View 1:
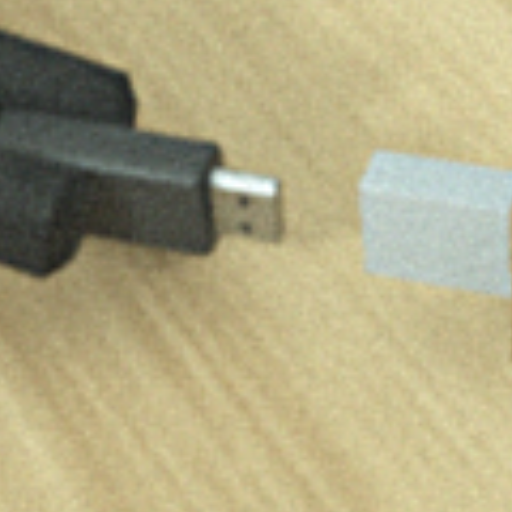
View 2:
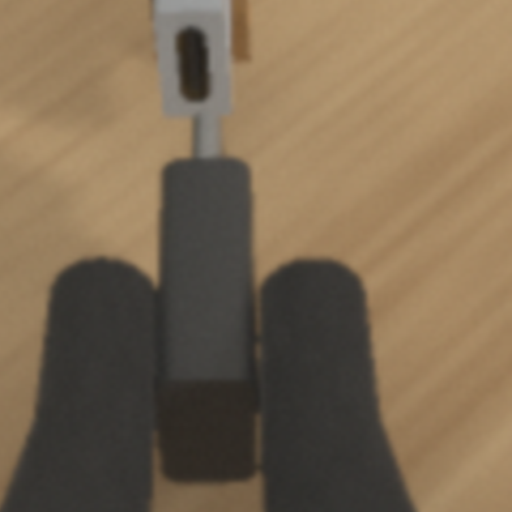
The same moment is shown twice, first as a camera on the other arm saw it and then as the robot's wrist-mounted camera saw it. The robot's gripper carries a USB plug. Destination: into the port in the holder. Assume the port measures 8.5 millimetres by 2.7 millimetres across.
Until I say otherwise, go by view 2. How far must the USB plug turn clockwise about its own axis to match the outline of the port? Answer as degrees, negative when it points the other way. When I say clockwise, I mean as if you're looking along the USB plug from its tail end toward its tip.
-1
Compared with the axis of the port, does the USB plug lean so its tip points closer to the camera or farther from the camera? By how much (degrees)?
Farther, 1°
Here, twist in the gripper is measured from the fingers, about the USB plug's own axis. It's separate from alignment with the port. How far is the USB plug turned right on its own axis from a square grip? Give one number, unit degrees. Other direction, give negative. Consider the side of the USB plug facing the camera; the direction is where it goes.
-2
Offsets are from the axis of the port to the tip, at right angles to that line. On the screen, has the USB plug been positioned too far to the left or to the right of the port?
It has been positioned too far to the right.
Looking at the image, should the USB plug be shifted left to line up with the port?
Yes
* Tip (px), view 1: (280, 212)
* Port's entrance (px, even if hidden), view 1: (371, 211)
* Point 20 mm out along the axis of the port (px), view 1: (183, 181)
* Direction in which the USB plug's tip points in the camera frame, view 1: [0.95, 0.16, -0.25]
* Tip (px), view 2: (208, 147)
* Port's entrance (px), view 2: (193, 65)
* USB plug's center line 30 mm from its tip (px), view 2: (207, 431)
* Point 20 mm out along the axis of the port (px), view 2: (191, 233)
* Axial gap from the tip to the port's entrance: 9.2 mm
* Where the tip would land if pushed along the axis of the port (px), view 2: (208, 73)
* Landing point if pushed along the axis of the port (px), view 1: (368, 226)
